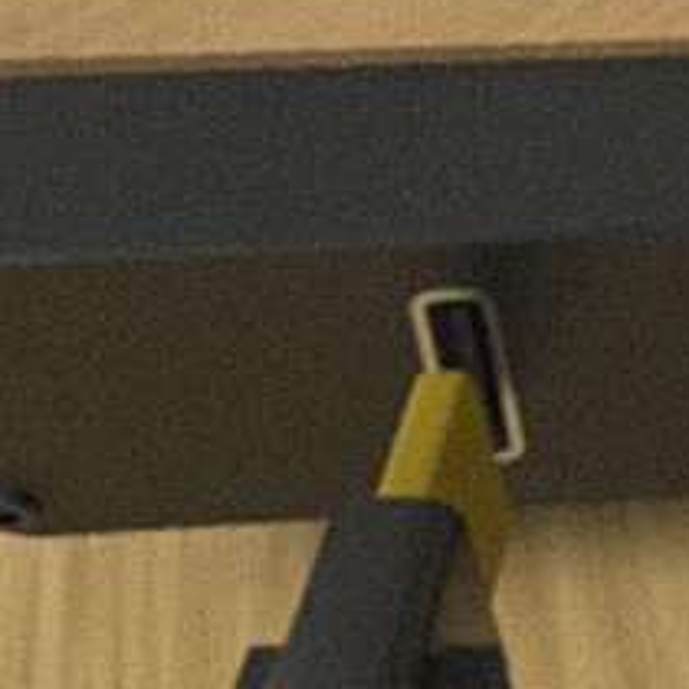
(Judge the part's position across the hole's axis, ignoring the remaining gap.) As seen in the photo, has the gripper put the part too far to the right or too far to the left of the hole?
It has put it too far to the right.
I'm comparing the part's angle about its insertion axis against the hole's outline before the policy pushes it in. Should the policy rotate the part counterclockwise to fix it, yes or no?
No.
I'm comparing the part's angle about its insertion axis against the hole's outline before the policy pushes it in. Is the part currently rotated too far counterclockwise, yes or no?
Yes.
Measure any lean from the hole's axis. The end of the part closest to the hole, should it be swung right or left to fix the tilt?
It should be swung left.
